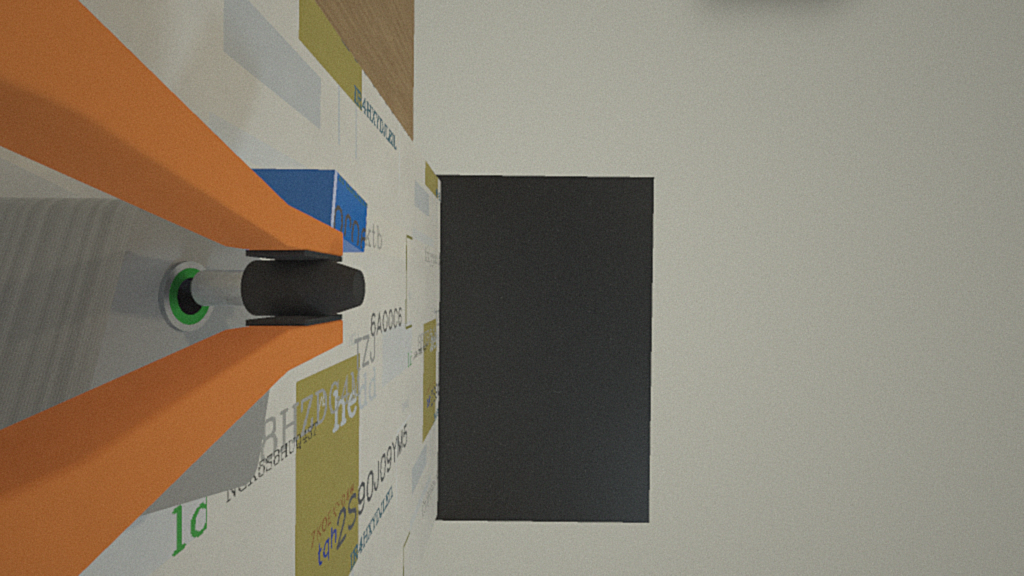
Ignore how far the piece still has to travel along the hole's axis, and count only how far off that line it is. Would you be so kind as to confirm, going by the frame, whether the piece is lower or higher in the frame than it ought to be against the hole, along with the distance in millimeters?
Higher, 2.0 mm
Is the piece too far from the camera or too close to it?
Too close to the camera, by 0.7 mm.
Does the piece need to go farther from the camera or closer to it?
Farther from the camera, by 0.7 mm.
